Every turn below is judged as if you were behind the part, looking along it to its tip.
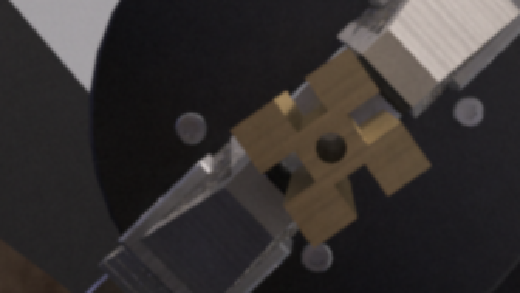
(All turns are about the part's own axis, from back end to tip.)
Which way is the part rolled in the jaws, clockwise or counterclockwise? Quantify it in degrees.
Counterclockwise, 9 degrees
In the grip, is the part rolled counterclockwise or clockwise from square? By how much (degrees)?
Counterclockwise, 9 degrees
